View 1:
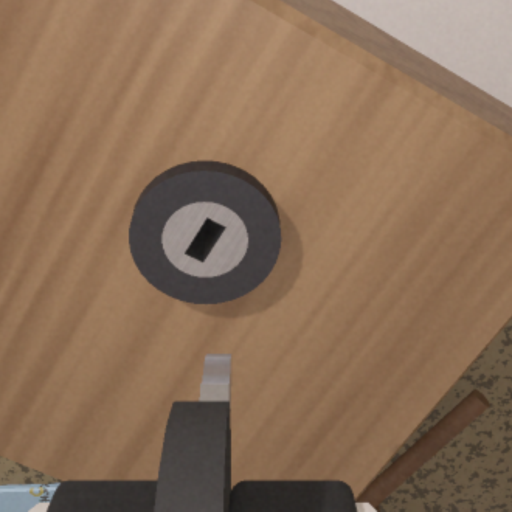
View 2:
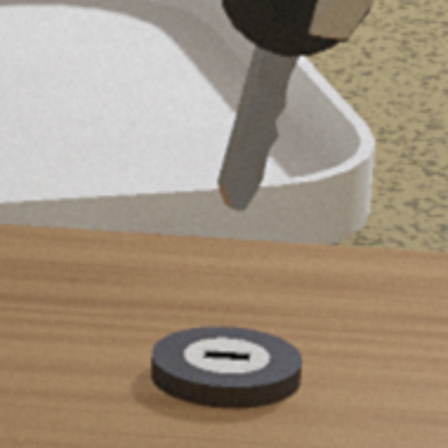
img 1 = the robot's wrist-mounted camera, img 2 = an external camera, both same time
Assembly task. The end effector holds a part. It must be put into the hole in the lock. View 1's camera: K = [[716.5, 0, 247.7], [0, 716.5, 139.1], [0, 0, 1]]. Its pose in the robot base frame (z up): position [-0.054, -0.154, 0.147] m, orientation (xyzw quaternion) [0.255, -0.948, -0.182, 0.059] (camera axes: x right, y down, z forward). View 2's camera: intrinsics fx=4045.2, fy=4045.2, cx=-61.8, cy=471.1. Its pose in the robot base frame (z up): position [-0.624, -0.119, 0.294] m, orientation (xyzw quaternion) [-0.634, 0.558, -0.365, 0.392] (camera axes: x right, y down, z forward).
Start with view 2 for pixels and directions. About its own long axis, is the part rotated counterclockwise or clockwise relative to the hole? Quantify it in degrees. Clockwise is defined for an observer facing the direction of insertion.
30° counterclockwise

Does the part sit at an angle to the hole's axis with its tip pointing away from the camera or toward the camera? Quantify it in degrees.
8° toward

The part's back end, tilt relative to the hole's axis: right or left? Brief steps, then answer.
Tip at [234, 207]
20 mm back along its center line: [272, 75]
If it were straight, that would be at [242, 76]
The difference has a component of 29.8 px right
At about 7.07 px/mm, that's 29.8 / 7.07 = 4.2 mm
Its back end leans asin(4.2 / 20) = 12° that way, so its tip points left
So: right

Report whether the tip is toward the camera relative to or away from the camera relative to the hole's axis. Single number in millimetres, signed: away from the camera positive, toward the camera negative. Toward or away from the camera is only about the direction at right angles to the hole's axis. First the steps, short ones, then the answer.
View 2: tip at [234, 207], hole at [227, 355]
View 1: tip at [219, 361], hole at [205, 240]
Let g be the gap along the axis, d the offset away from view 2's camera, and s the offset to the right in view 2
s ≈ -0.2 mm
In view 2 it looks 21.3 mm out along the axis: 0.92 g + 0.4 d = 21.3
In view 1 it looks 2.7 mm across the axis (right is positive): -0.91 d + 0.41 s = 2.7
Solving: g = 24.5 mm, d = -3.1 mm
So: -3.1
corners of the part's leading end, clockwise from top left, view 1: [207, 353], [231, 353], [231, 369], [207, 369]
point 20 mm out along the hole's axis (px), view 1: [198, 325]
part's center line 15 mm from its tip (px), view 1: [213, 431]
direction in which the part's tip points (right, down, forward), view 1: [0.00, -0.13, 0.99]
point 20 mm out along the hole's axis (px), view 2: [234, 229]
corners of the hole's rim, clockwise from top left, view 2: [204, 350], [250, 353], [250, 361], [203, 358]
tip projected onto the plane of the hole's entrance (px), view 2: [224, 364]
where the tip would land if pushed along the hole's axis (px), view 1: [222, 250]
